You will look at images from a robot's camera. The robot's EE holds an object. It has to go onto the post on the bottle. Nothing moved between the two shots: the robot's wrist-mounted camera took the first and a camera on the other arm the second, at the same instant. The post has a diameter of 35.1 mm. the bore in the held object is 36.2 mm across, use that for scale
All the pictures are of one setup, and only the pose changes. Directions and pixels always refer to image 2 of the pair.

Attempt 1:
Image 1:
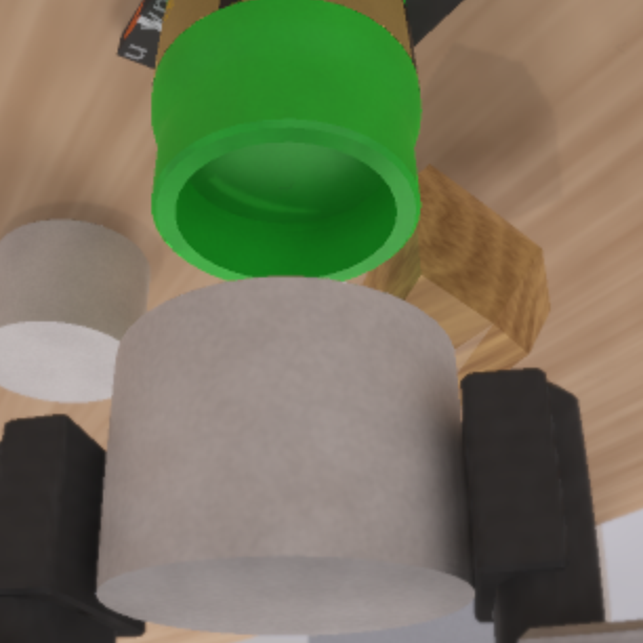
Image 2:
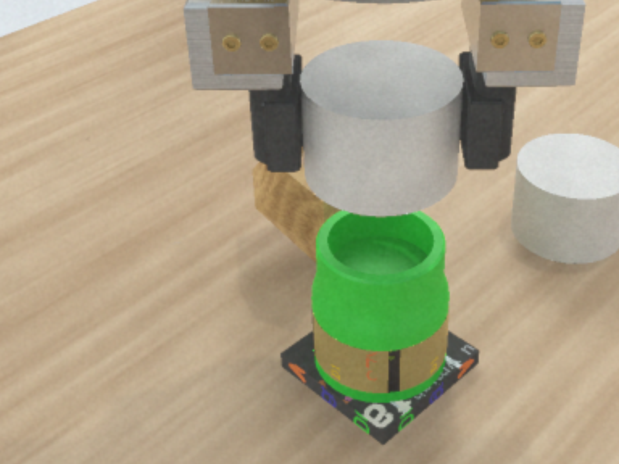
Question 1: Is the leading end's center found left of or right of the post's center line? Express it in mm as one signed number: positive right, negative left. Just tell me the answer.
0.0

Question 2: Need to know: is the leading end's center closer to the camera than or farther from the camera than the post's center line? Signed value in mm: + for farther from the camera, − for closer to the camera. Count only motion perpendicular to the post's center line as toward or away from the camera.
0.0
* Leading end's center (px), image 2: (381, 170)

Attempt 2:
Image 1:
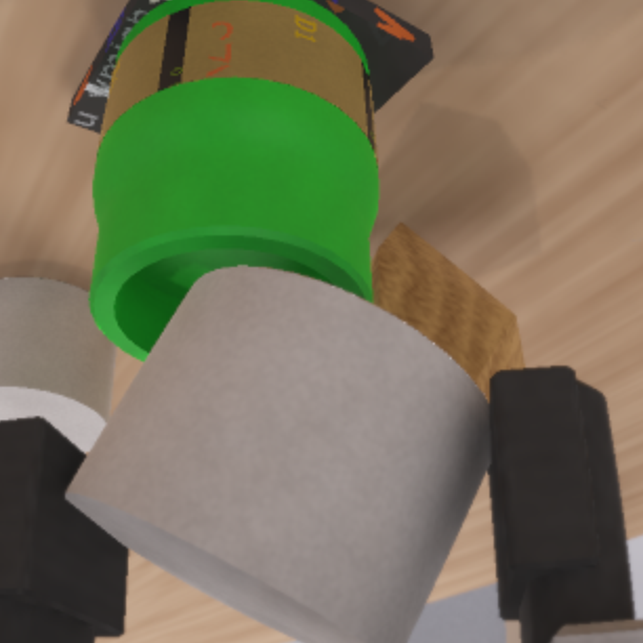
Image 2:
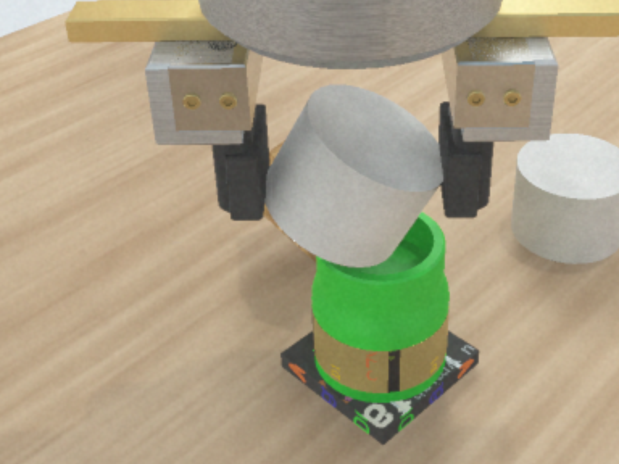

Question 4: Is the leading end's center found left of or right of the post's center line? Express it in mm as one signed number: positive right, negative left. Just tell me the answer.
-13.4

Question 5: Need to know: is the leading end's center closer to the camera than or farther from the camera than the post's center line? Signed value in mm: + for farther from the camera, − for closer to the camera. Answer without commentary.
0.0
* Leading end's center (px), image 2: (330, 211)
